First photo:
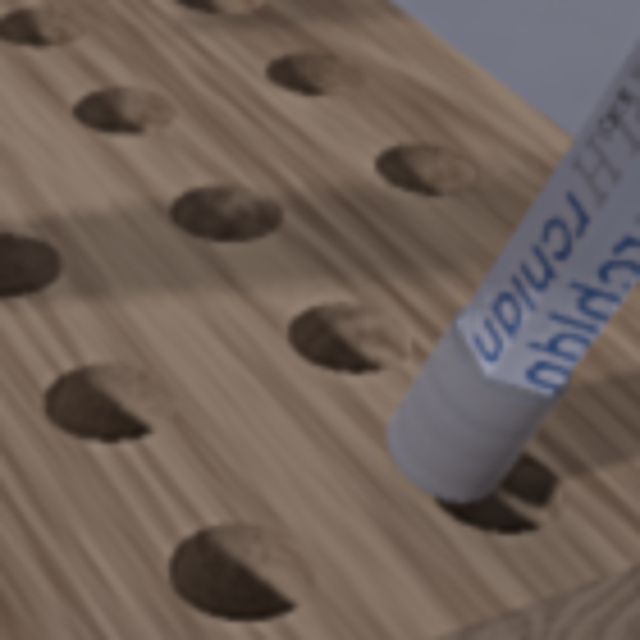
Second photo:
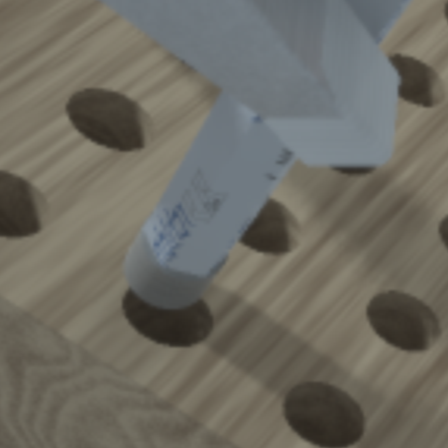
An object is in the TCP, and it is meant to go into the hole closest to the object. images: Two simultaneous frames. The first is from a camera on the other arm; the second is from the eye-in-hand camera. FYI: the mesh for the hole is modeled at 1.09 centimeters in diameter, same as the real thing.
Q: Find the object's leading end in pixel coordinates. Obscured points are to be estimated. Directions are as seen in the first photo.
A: [439, 457]
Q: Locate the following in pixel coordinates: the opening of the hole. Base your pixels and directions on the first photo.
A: [498, 489]
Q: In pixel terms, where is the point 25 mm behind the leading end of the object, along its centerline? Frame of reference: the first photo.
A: [585, 244]
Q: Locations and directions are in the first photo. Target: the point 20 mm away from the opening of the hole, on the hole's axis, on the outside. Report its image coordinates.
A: [536, 274]
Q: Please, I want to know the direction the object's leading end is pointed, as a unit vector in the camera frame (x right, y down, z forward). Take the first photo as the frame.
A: [-0.38, 0.54, 0.75]
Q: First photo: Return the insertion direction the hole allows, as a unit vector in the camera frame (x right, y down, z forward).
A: [-0.10, 0.74, 0.67]
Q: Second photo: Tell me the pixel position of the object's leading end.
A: [164, 274]
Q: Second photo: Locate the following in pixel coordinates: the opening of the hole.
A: [168, 312]
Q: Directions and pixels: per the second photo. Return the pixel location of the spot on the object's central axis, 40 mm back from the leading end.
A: [237, 163]
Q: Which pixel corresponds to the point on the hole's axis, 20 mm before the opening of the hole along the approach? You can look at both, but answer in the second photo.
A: [212, 216]
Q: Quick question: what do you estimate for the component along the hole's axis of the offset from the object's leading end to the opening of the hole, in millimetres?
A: 1.5 mm
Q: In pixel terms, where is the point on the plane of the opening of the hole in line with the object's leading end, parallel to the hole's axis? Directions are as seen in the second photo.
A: [161, 281]
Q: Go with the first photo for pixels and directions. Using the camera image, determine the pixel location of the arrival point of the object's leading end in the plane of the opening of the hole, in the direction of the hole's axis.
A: [437, 472]
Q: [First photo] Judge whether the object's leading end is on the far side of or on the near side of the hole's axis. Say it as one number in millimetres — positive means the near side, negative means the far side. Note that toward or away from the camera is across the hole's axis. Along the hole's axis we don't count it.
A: -0.8
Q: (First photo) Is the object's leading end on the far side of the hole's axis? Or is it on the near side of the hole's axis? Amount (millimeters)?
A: Far side, 0.8 mm
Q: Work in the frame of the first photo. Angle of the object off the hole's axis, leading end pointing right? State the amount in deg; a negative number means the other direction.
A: -18
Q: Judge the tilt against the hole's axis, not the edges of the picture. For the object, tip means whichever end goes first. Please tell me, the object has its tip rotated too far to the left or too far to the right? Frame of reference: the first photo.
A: Too far to the left.
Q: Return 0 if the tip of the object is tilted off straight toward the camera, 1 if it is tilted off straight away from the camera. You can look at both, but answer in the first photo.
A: 1
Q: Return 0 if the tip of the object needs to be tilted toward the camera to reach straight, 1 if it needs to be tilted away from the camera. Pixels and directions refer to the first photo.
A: 0
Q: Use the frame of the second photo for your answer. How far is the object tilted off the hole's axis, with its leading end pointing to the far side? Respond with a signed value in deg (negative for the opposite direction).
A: 20
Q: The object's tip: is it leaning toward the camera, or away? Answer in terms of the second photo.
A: away
